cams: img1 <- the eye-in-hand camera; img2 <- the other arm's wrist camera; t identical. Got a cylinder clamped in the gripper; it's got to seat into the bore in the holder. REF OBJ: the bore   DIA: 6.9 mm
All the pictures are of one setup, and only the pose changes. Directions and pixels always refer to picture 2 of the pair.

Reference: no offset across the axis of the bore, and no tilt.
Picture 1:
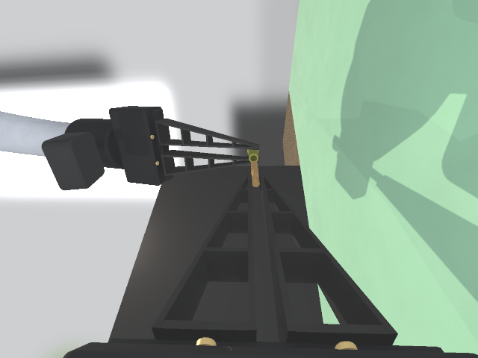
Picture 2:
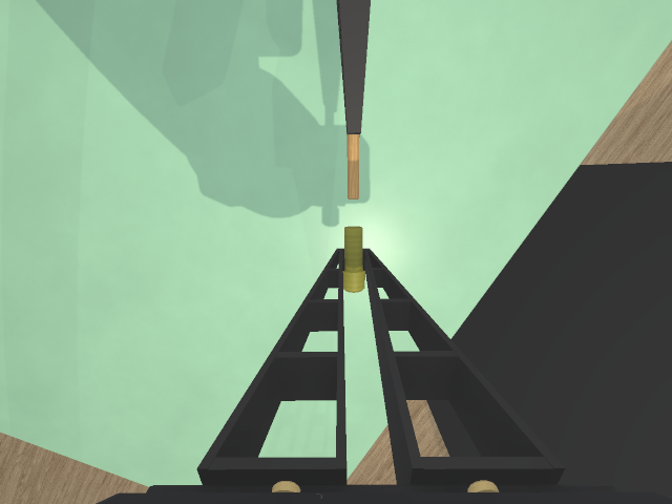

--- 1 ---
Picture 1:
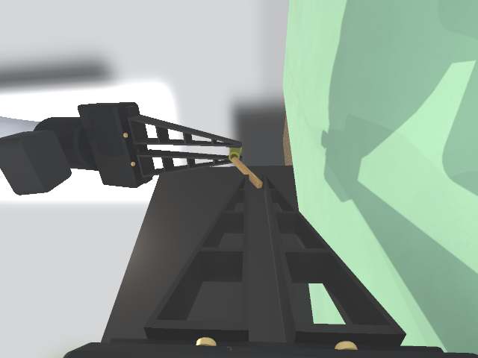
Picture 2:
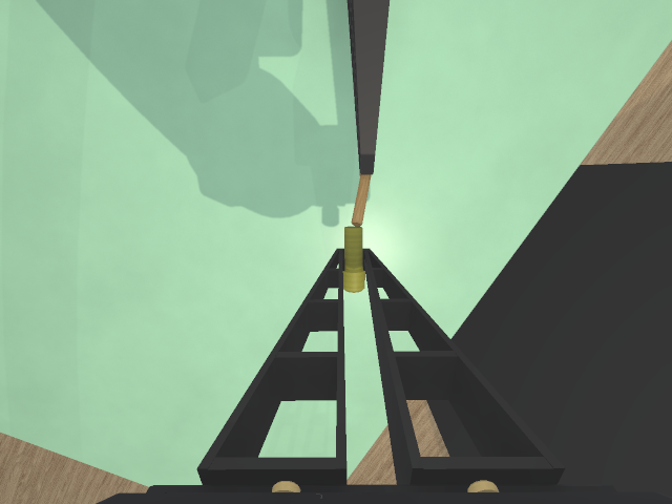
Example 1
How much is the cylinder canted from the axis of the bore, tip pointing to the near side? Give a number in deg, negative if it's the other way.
32

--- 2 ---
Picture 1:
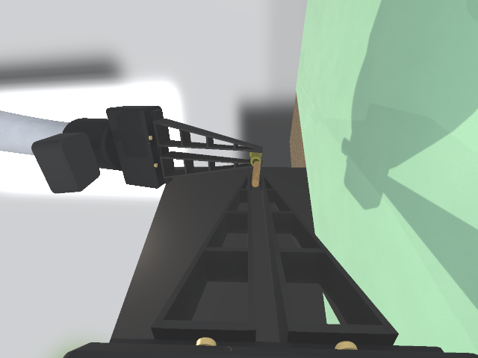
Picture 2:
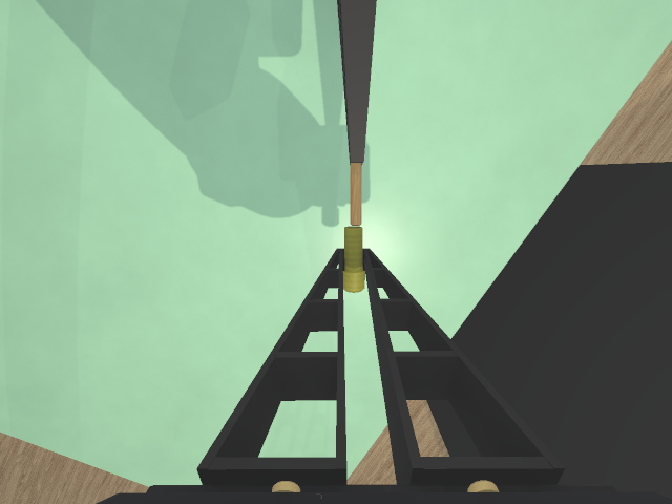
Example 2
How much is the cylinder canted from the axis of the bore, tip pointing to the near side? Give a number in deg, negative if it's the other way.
-3

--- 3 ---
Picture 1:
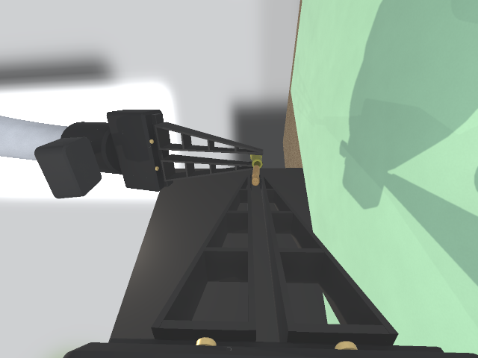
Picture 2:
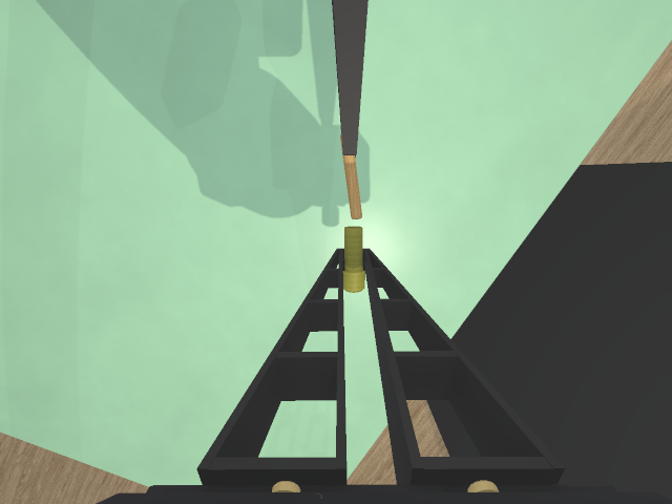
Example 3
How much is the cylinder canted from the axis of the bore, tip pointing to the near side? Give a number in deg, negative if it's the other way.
-4

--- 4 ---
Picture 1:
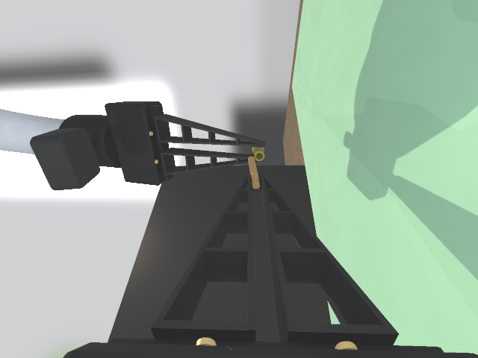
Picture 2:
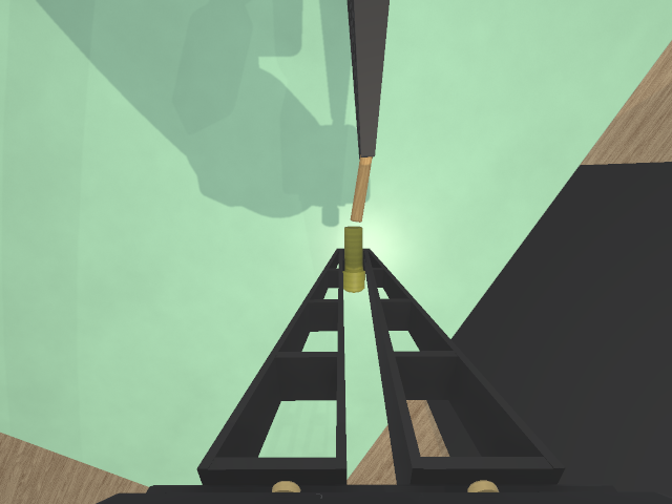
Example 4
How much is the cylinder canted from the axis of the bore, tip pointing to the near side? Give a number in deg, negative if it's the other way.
5
